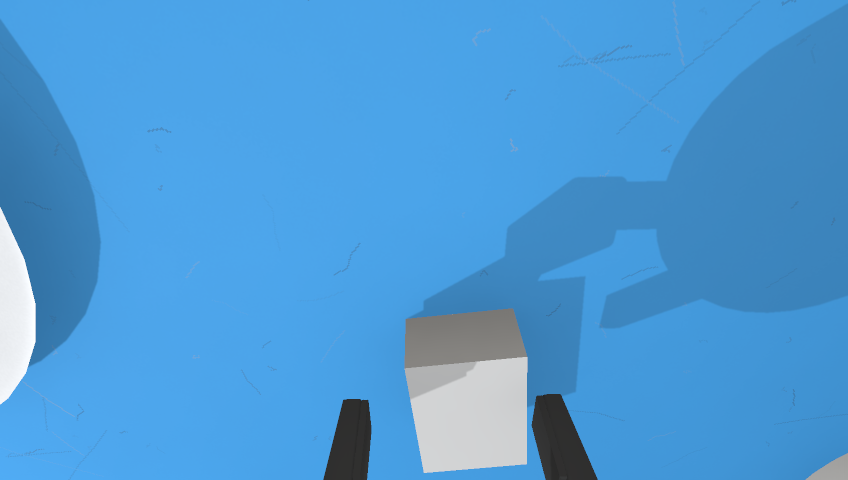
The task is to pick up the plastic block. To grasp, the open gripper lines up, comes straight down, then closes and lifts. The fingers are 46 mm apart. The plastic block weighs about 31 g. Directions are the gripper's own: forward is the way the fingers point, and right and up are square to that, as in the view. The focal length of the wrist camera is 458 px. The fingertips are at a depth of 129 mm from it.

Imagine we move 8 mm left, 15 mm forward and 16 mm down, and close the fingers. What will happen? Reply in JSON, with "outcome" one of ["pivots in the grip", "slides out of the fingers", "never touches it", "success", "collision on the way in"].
{"outcome": "collision on the way in"}

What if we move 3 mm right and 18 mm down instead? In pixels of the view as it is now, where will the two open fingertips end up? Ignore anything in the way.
[385, 454] and [537, 450]

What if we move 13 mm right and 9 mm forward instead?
[416, 388] and [571, 385]

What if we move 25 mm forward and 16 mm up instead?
[373, 313] and [520, 310]

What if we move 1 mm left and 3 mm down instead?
[366, 420] and [528, 416]

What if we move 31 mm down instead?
[377, 479] and [522, 476]
